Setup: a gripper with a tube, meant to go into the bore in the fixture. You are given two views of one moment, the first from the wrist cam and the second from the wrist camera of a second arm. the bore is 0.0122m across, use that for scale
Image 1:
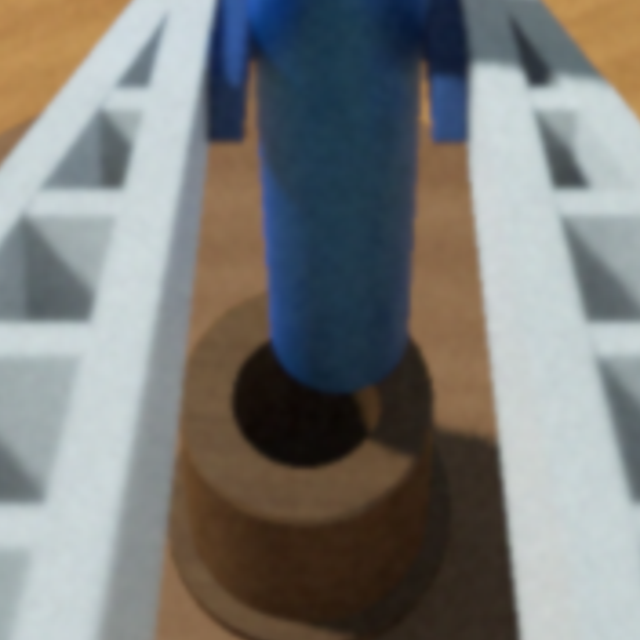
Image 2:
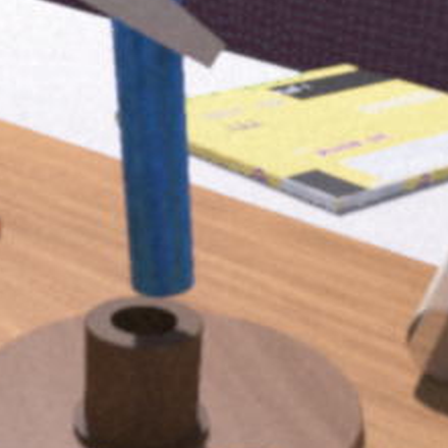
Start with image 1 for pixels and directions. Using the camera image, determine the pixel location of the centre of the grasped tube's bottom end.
(339, 325)
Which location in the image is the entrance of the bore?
(306, 398)
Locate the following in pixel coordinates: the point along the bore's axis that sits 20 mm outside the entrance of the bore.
(303, 273)
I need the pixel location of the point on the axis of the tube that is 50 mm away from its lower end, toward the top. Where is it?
(338, 6)
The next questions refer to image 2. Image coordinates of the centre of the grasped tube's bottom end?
(162, 283)
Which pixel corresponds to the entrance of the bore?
(144, 320)
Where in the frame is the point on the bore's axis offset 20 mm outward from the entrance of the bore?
(147, 214)
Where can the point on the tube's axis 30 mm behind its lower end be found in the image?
(152, 115)
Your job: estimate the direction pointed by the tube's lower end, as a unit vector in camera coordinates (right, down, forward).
[0.05, 0.87, 0.48]
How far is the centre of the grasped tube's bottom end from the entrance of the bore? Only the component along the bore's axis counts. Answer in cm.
0.82 cm
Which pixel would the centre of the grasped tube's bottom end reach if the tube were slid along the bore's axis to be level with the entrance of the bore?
(161, 325)
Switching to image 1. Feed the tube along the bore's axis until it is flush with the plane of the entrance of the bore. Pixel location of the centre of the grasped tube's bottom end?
(339, 373)
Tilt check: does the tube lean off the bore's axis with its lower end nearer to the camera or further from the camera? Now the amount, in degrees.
Further, 6°
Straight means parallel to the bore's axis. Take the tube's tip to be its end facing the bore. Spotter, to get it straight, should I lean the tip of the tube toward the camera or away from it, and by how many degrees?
Toward the camera, 6°
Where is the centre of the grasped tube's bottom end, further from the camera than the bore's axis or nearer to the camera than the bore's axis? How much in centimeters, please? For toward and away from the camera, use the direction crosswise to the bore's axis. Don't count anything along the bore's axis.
Further, 0.21 cm
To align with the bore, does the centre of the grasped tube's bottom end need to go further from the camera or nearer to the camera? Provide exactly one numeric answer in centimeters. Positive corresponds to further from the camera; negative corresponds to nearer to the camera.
-0.21
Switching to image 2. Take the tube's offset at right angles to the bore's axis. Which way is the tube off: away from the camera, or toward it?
toward
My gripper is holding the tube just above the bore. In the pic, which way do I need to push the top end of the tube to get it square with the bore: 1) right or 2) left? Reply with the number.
1
